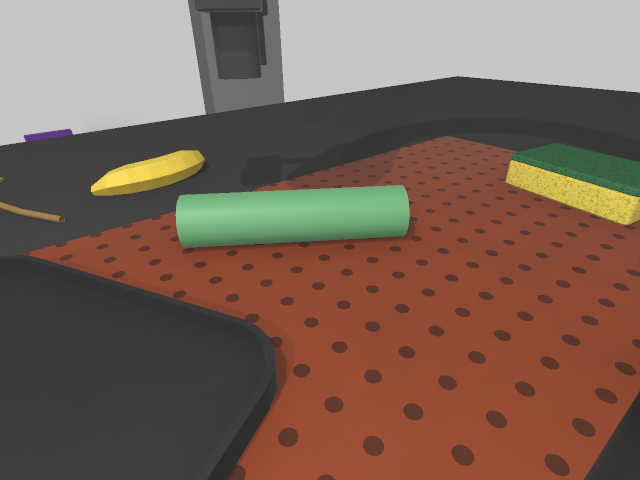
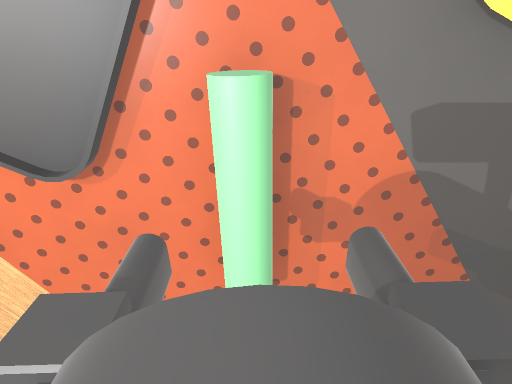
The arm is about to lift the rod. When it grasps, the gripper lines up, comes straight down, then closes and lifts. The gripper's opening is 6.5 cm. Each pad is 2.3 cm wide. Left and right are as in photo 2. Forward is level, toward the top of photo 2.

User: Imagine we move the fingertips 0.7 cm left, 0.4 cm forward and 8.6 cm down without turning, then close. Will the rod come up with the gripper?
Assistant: No.

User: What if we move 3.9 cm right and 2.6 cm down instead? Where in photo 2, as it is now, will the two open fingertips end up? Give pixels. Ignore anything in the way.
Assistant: (271, 220) and (417, 216)
